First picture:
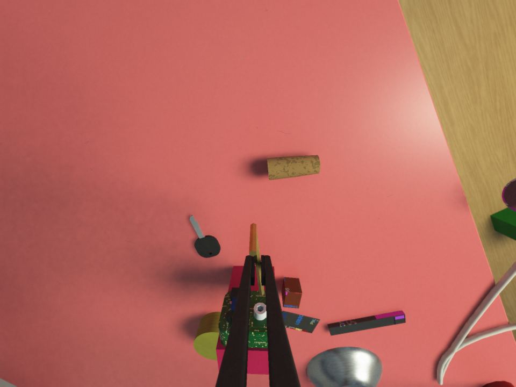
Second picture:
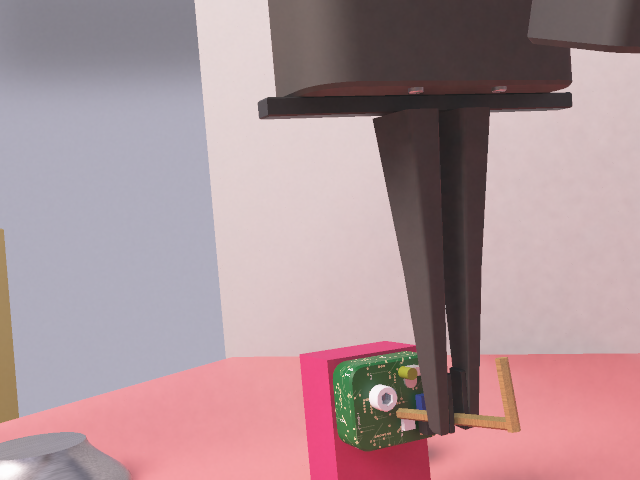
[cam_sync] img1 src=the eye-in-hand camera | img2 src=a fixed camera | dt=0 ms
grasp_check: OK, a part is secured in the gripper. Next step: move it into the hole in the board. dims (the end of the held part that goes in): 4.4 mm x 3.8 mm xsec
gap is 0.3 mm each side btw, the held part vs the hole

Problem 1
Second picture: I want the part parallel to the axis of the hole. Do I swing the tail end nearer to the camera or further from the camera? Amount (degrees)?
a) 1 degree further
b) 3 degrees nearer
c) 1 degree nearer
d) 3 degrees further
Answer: b
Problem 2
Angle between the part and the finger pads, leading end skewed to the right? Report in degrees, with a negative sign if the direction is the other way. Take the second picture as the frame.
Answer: -5
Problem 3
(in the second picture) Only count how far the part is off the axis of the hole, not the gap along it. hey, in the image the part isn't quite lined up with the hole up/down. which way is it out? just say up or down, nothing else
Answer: down
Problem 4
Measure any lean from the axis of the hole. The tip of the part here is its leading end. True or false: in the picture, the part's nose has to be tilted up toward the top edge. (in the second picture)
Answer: True
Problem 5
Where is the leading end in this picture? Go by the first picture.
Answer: x=262, y=293
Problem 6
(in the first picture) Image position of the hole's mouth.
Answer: x=260, y=308
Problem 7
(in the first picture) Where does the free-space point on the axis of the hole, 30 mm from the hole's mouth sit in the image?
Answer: x=260, y=278
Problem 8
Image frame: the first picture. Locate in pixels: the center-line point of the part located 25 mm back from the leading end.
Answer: x=259, y=270
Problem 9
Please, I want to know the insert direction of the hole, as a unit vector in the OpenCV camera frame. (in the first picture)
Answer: [0.00, 0.93, 0.37]
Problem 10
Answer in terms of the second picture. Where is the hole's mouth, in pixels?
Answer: x=387, y=399
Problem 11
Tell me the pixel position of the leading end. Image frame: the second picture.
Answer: x=399, y=413
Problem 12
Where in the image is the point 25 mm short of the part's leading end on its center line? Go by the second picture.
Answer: x=439, y=417
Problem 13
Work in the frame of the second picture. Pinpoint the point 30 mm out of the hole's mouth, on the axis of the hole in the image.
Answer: x=427, y=410
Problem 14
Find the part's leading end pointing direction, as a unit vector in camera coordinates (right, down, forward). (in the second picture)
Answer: [-0.50, 0.15, 0.85]
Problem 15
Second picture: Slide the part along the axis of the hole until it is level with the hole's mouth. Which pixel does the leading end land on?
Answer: x=385, y=408
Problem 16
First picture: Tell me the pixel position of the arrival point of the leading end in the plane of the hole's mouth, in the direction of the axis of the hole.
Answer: x=261, y=303
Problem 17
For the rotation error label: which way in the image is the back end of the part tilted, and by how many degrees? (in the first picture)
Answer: Left, 5°
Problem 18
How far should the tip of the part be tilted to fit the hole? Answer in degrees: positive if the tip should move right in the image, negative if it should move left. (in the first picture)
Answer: -5°
